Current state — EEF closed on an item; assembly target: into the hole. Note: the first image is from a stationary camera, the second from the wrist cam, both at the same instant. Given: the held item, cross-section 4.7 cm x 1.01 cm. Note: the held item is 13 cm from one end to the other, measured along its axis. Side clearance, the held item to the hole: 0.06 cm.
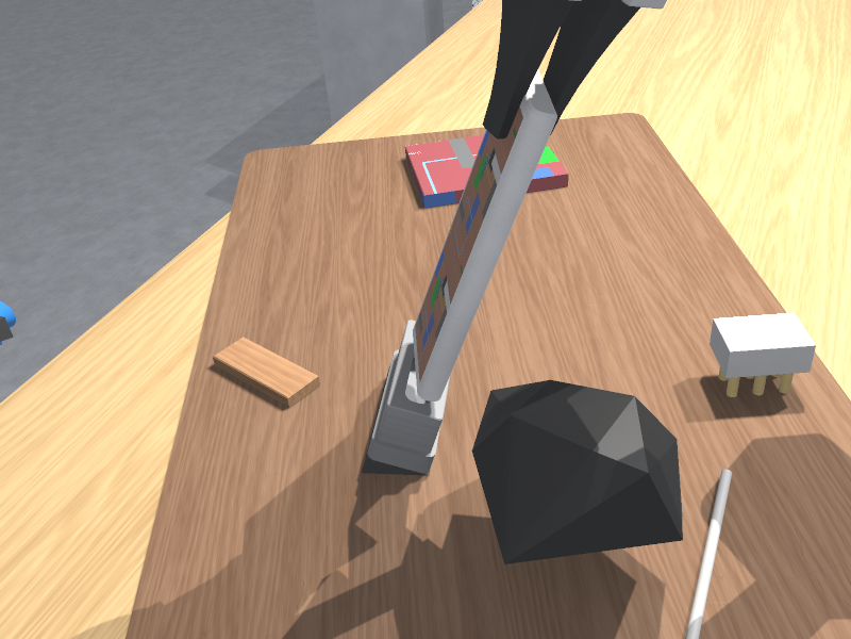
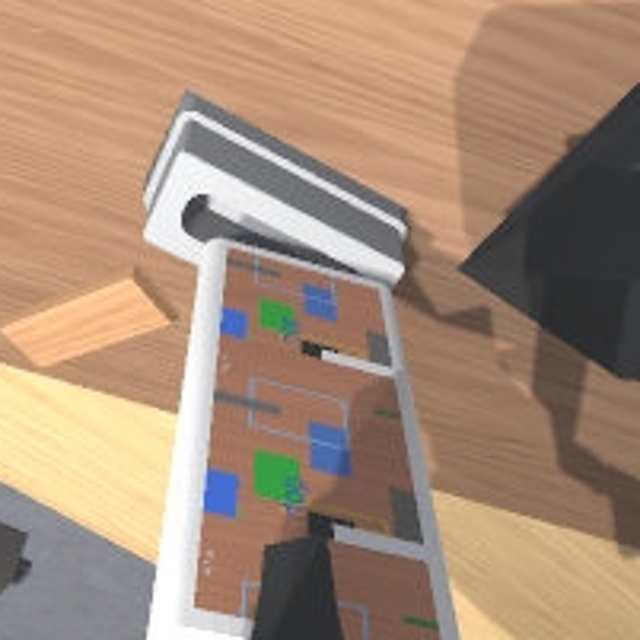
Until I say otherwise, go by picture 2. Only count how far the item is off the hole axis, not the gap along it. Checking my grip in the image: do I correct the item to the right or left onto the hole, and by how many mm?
Left, 5.5 mm
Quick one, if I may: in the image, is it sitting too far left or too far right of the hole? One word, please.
right
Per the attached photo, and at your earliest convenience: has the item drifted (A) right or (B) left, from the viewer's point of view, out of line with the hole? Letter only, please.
A
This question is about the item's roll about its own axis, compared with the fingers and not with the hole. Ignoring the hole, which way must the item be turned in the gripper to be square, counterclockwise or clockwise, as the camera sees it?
It must be turned counterclockwise in the gripper.
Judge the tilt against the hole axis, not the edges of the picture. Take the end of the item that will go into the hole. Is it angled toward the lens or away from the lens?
Away from the lens
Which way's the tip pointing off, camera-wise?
Away from the camera.
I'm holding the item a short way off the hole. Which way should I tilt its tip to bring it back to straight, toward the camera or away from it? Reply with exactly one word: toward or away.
toward
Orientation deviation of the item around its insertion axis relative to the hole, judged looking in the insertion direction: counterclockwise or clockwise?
counterclockwise
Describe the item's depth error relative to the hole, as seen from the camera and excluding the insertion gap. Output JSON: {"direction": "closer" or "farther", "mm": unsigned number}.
{"direction": "farther", "mm": 3.1}
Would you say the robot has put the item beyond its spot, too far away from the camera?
Yes
